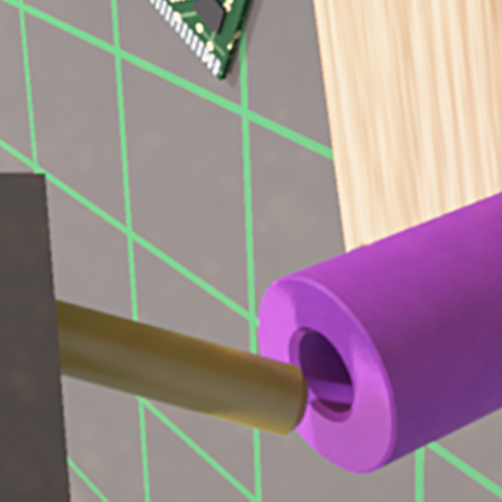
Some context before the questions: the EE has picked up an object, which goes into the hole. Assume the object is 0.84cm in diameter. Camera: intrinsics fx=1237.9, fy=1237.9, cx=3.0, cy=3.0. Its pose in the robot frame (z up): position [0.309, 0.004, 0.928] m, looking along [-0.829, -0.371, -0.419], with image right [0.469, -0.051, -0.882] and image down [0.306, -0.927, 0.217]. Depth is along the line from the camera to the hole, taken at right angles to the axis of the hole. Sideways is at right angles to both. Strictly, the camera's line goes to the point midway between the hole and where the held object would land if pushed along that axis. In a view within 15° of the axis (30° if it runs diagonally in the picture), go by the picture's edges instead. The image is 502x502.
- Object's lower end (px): (299, 403)
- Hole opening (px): (320, 374)
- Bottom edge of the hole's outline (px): (340, 414)
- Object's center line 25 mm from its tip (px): (98, 347)
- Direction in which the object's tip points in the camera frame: [0.96, 0.27, 0.01]
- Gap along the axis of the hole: 3.4 mm
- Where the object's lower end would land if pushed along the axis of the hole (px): (321, 393)
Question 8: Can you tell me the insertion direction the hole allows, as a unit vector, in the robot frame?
[0.00, 0.00, -1.00]
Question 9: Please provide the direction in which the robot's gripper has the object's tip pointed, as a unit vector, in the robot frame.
[0.52, -0.30, -0.80]
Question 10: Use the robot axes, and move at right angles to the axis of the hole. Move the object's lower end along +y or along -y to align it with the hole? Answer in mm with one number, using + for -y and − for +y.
-2.5
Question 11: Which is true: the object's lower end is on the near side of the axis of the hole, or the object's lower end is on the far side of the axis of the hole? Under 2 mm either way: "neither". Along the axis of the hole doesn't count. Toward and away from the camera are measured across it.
neither
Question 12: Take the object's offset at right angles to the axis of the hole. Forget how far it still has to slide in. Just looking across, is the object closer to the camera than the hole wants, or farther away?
farther away
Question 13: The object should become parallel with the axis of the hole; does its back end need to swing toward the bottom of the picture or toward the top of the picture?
Down
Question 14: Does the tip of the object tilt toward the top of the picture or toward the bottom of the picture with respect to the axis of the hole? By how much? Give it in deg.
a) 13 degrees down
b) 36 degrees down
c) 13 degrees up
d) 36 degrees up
b
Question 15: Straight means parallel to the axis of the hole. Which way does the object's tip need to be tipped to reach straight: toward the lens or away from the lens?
Away from the lens, by 9°.
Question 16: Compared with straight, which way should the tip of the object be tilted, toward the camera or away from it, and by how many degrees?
Away from the camera, 9°
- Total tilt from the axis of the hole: 37 degrees
